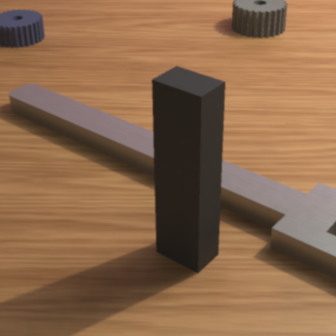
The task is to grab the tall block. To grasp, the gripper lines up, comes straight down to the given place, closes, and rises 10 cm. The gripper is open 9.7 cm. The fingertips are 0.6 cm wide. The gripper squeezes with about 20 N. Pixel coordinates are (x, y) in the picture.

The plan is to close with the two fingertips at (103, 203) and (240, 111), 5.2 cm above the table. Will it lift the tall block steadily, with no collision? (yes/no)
yes
